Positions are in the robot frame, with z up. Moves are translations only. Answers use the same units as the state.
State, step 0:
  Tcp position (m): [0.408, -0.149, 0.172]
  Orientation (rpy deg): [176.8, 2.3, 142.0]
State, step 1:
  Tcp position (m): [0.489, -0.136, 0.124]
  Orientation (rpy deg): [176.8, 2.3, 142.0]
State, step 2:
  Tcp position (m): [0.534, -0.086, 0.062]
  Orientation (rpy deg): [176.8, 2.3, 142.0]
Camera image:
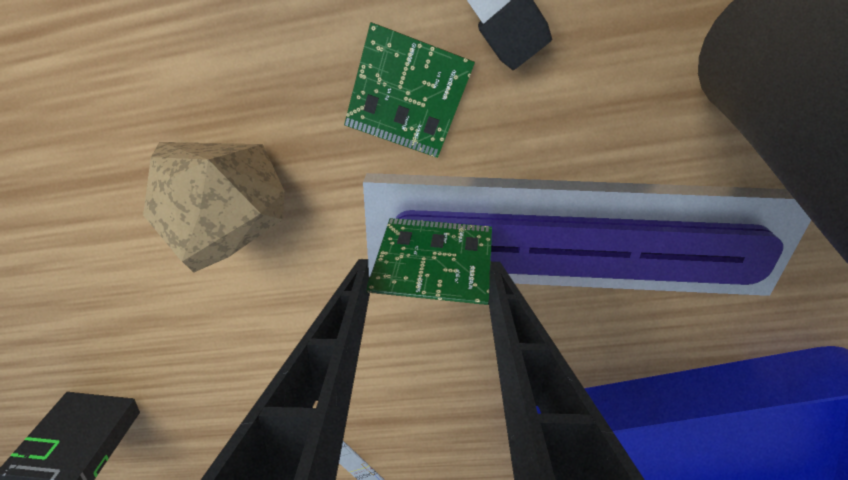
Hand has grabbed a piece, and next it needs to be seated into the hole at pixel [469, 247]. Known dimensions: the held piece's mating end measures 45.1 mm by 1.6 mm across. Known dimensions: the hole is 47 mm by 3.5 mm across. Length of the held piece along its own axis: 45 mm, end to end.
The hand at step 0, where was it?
[0.408, -0.149, 0.172]

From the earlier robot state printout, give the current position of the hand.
[0.534, -0.086, 0.062]

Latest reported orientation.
[176.8, 2.3, 142.0]

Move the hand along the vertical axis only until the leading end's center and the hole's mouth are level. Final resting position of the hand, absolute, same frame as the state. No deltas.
[0.534, -0.086, 0.054]
